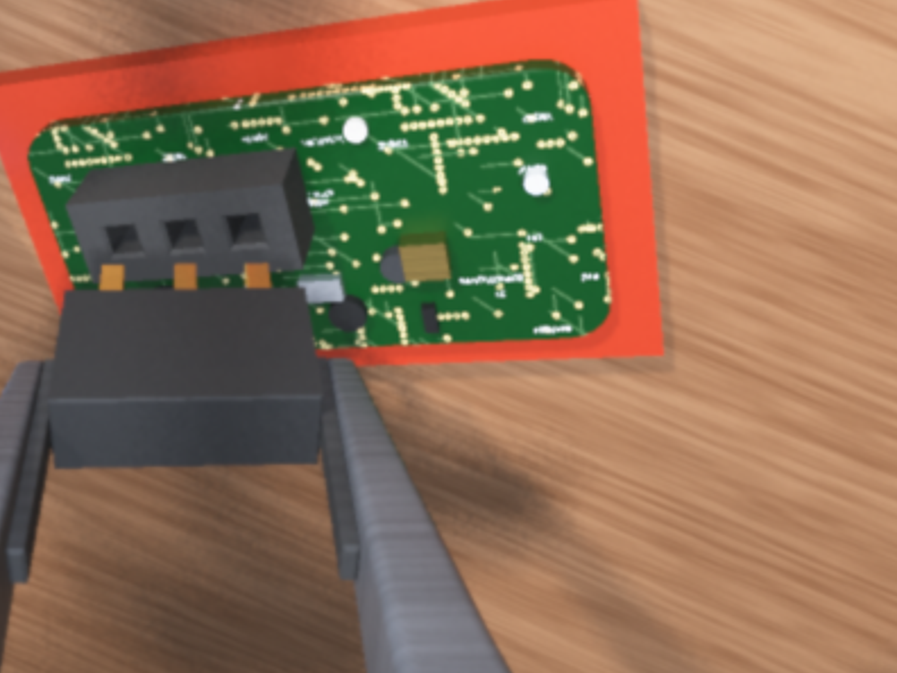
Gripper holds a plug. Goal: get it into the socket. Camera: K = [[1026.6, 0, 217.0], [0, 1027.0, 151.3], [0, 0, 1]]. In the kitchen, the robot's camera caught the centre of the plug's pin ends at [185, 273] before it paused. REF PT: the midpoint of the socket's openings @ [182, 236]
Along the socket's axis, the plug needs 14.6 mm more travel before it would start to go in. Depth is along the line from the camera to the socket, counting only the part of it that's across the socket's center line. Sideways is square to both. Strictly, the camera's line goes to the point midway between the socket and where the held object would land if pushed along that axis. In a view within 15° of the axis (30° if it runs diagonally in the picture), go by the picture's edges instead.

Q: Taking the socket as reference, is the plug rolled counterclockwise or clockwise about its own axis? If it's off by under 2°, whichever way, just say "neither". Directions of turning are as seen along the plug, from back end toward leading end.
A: Clockwise
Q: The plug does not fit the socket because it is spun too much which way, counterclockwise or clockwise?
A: clockwise
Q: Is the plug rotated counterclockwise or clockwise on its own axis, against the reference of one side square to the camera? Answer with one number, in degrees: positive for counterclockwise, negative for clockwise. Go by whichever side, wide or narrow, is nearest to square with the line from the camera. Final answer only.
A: 0.2
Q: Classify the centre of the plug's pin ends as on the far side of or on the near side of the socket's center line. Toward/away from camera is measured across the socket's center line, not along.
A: Near side
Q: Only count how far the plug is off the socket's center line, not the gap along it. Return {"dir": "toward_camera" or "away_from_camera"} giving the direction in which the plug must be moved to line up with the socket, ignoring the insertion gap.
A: {"dir": "away_from_camera"}
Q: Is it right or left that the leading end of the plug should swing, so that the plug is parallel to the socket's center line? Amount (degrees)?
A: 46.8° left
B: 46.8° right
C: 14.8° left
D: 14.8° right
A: D
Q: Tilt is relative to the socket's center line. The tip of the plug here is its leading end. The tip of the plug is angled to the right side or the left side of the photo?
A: It is angled to the left side.
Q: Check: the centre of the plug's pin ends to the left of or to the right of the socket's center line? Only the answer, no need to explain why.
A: Right
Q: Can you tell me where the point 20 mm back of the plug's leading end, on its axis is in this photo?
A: [185, 352]
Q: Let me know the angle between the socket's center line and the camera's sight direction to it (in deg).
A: 37.5
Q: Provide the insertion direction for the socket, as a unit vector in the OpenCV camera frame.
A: [0.24, -0.48, 0.84]
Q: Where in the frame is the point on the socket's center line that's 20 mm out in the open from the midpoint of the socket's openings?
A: [149, 302]
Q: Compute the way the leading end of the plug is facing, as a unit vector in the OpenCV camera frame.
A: [-0.03, -0.50, 0.87]
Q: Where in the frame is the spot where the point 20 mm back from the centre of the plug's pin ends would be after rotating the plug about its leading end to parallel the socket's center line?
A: [149, 349]
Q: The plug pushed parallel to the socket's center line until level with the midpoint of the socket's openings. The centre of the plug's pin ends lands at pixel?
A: [207, 226]
